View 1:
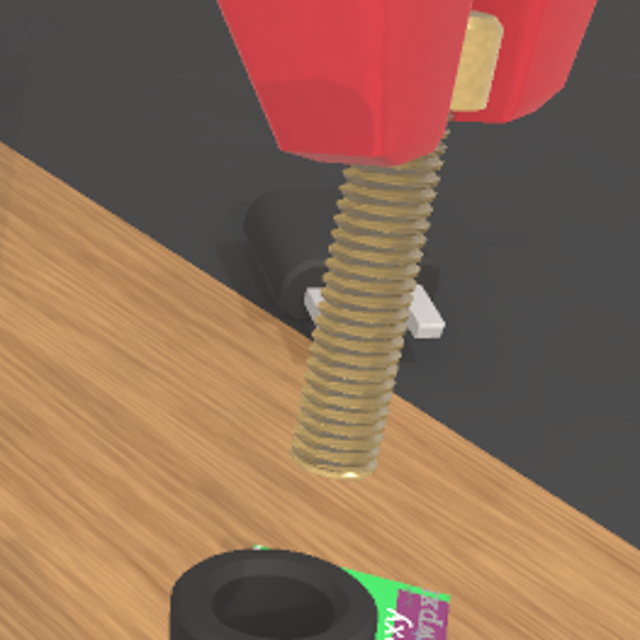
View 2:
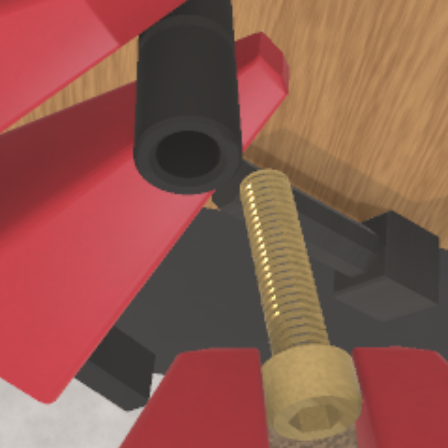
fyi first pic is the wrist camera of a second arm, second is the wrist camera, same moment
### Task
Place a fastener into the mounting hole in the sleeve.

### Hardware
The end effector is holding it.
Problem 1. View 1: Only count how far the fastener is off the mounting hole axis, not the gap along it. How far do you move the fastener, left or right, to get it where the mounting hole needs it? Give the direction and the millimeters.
2.5 mm left
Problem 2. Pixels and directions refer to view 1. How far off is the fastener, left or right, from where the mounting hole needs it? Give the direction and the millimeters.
2.5 mm right
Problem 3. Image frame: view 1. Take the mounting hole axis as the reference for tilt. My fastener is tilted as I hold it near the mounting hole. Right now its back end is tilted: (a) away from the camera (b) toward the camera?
a
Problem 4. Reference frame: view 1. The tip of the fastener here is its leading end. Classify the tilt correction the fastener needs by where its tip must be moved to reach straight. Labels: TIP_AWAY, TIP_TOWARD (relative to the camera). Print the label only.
TIP_AWAY
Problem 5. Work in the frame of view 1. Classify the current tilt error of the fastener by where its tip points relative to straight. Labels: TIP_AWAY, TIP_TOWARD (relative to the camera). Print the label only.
TIP_TOWARD
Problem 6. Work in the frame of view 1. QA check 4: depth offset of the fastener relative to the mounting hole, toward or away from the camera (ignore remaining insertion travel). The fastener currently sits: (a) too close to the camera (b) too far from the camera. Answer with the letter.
b
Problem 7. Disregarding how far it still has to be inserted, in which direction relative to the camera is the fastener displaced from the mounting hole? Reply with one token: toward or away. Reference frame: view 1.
away
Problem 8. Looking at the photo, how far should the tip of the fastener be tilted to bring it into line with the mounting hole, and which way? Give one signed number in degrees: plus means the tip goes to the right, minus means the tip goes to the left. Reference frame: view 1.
5°
